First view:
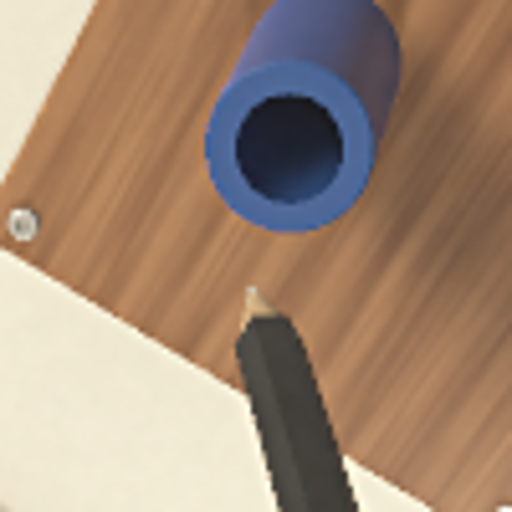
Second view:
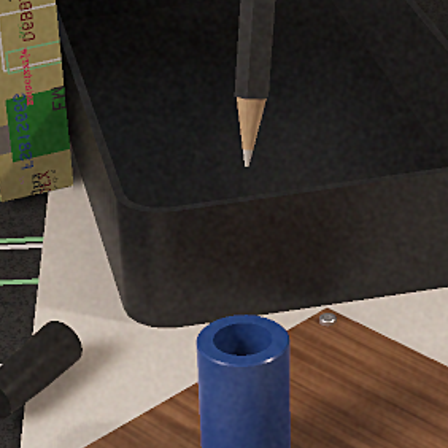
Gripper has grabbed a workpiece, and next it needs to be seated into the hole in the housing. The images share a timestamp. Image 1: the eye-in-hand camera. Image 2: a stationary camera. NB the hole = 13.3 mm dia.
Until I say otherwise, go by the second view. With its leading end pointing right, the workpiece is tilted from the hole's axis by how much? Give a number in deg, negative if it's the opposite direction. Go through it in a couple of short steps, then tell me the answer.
Leading end at (246, 166)
30 mm back along its center line: (256, 20)
If it were straight, that would be at (243, 30)
The difference has a component of 13.9 px right
At about 5.01 px/mm, that's 13.9 / 5.01 = 2.8 mm
Its rear end leans asin(2.8 / 30) = 5° that way, so its leading end points left
=> -5
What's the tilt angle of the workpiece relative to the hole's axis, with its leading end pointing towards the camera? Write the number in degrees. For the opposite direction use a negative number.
14
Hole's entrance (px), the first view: (289, 149)
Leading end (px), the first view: (252, 289)
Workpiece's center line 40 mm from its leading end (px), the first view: (301, 452)
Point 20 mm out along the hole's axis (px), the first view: (266, 204)
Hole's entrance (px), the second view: (242, 339)
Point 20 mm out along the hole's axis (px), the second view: (240, 262)
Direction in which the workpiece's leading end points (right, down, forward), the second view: [-0.03, 0.92, 0.39]
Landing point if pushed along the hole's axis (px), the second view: (251, 336)
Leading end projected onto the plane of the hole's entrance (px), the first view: (302, 162)
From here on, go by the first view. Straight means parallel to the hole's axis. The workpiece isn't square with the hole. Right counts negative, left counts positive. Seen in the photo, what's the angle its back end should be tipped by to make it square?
14°
